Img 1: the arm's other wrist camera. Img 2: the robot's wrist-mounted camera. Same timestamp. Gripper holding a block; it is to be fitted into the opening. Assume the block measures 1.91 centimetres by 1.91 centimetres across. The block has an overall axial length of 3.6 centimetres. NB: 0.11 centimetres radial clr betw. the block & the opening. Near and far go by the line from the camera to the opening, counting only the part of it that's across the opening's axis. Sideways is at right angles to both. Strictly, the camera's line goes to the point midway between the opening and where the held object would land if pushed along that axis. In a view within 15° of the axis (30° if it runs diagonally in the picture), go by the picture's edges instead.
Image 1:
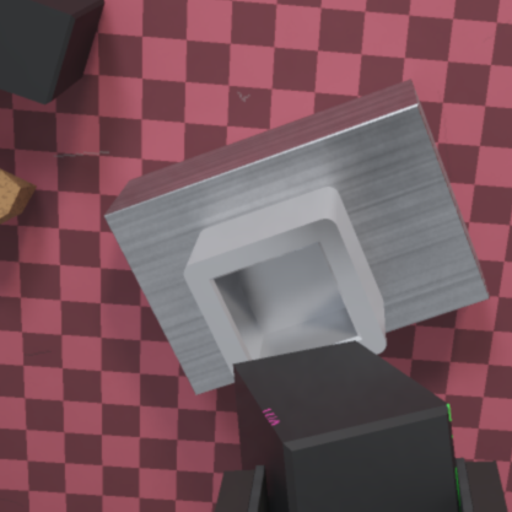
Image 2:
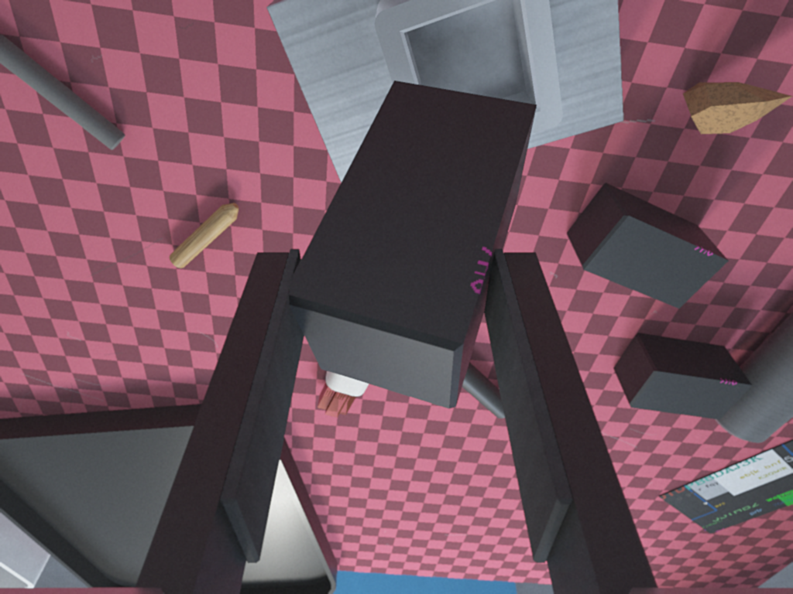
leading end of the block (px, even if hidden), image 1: (300, 415)
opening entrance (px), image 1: (286, 309)
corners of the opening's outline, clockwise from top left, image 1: (212, 281), (318, 245), (358, 337), (256, 371)
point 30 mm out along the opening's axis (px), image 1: (269, 421)
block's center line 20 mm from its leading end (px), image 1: (338, 463)
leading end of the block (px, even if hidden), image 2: (461, 143)
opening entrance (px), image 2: (473, 72)
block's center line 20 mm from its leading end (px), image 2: (419, 251)
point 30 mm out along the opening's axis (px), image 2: (496, 131)
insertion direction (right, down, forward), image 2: [0.01, -0.63, 0.78]
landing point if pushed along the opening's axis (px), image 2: (446, 81)
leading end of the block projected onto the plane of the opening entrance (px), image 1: (312, 301)
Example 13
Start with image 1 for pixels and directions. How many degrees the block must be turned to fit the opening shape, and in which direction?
18° counterclockwise
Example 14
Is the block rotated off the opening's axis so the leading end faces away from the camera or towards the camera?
away
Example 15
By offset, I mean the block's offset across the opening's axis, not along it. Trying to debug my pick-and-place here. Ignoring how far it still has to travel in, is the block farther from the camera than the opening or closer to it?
Closer
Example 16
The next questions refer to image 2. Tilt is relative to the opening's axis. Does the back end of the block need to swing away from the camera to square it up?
No
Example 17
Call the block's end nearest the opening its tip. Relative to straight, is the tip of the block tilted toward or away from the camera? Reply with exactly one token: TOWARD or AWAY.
TOWARD
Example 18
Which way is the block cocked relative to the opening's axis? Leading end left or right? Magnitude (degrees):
26° right
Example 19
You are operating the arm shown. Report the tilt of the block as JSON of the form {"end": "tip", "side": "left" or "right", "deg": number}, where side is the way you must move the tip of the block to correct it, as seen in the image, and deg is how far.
{"end": "tip", "side": "left", "deg": 26}
